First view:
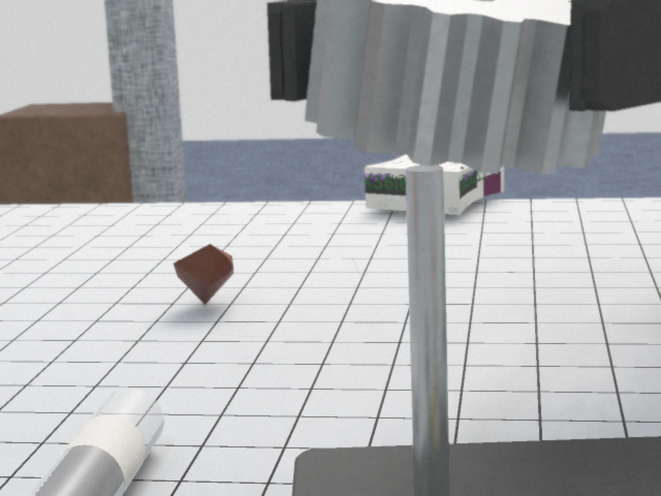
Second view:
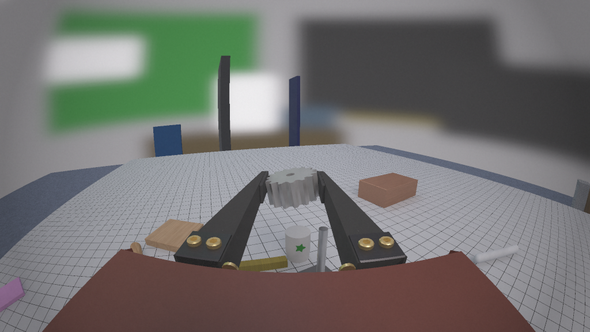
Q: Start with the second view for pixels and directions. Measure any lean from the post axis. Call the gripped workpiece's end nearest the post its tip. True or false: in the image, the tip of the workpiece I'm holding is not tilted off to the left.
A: True
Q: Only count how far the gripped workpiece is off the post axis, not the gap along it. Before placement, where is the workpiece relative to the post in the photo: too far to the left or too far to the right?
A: It's too far to the left.
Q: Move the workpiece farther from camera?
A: No
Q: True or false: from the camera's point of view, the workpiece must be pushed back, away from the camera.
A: False
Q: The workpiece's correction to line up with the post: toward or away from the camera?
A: Toward
